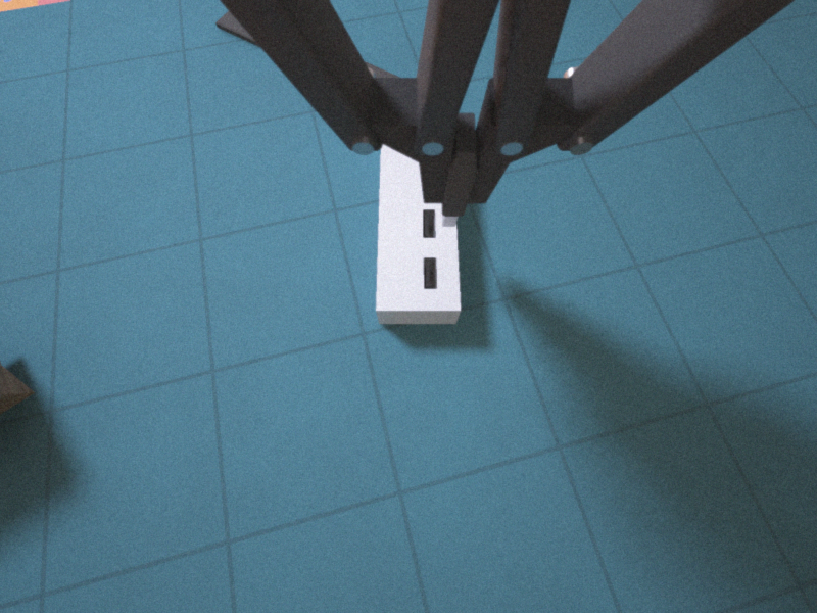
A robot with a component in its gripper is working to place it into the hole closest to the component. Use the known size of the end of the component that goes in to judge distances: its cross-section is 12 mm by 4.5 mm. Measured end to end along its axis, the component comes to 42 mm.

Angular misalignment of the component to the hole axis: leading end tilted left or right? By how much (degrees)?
1° left

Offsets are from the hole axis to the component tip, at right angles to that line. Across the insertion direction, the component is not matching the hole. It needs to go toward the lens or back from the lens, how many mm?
Back from the lens, 1.8 mm.

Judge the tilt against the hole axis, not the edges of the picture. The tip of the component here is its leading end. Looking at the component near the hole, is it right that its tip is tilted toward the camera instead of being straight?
No

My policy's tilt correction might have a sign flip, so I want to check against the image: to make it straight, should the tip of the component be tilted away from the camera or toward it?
The tip should be tilted toward the camera.
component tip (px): (448, 210)
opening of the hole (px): (429, 223)
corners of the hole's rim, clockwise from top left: (422, 209), (435, 209), (436, 238), (423, 238)
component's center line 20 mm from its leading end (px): (455, 179)
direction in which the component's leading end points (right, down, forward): [0.00, 0.22, 0.98]
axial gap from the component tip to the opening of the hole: 12.3 mm
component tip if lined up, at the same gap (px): (431, 204)
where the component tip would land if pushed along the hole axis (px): (445, 229)
